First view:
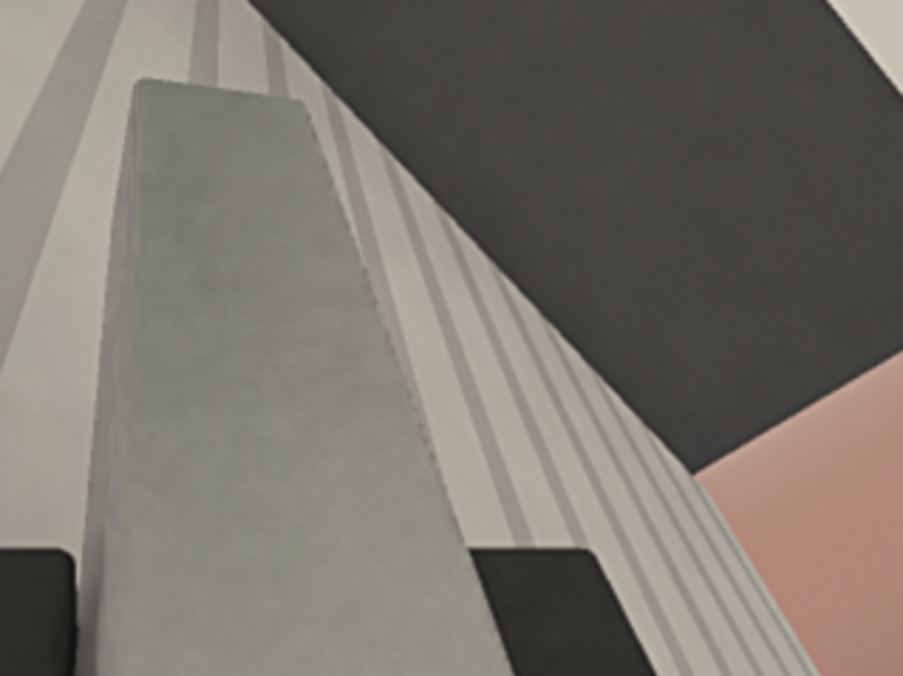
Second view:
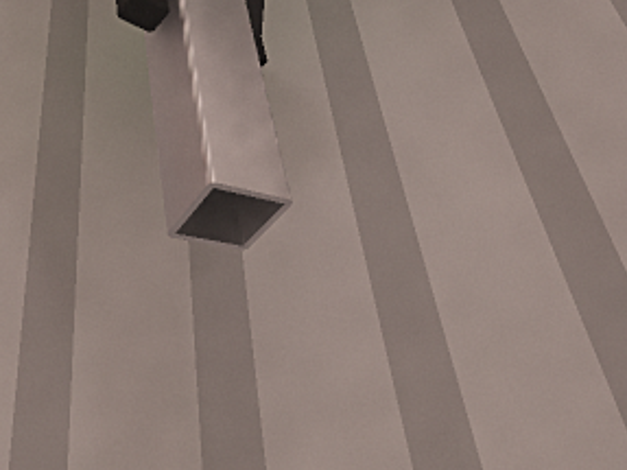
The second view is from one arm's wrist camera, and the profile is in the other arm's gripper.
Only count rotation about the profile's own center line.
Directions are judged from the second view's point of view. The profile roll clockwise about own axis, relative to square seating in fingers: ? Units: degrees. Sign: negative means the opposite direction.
-9
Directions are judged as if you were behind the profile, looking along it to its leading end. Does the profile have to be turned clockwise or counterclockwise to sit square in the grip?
Counterclockwise
